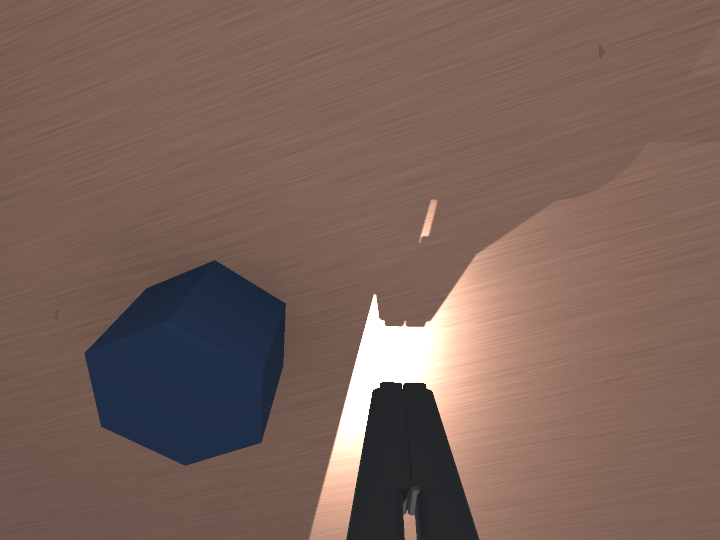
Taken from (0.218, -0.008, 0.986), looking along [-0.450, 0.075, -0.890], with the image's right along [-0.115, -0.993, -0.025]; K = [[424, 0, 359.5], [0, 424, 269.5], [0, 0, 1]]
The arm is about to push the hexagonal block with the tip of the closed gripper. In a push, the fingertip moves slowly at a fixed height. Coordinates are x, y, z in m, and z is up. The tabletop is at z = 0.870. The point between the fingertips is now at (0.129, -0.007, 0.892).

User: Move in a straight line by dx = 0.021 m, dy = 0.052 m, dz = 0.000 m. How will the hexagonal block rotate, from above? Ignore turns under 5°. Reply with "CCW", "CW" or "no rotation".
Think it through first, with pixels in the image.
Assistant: The push goes from (401, 396) to (210, 350).
In the image, it goes mostly left.
The center of mass is at (200, 360). Projected to the push's height, it's at (192, 374).
The push's line passes above the center of mass.
Pushing left, above the center of mass, turns it counterclockwise.
Answer: CCW

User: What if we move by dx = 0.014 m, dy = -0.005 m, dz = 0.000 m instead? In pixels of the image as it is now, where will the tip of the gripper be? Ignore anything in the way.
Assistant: (414, 356)
